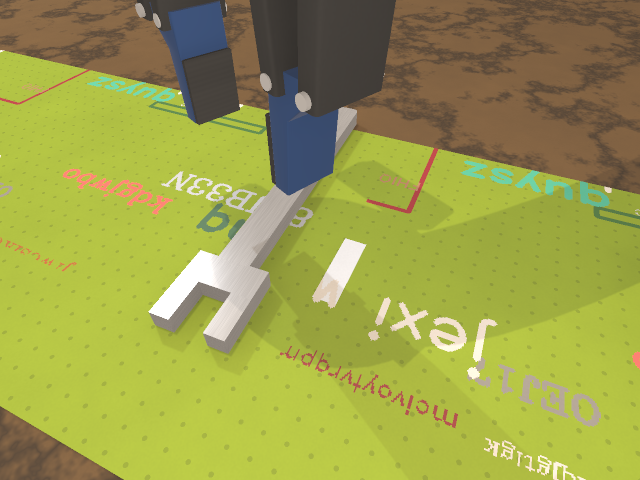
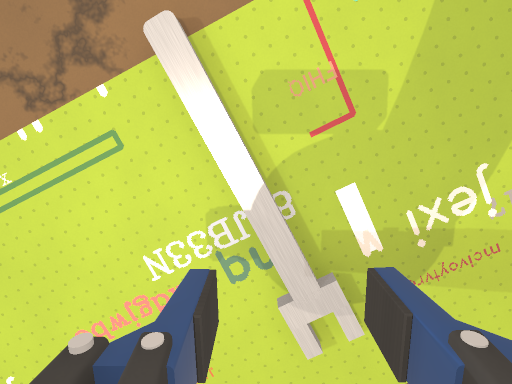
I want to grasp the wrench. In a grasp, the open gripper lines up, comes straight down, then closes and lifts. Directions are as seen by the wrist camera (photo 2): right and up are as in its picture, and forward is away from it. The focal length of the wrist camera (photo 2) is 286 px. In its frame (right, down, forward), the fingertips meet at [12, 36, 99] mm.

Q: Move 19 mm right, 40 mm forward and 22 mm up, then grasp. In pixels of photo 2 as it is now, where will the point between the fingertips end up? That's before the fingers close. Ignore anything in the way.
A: [319, 220]

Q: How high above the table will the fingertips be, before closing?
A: 6 mm

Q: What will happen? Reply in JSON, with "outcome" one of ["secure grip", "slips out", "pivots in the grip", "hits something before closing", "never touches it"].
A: {"outcome": "hits something before closing"}
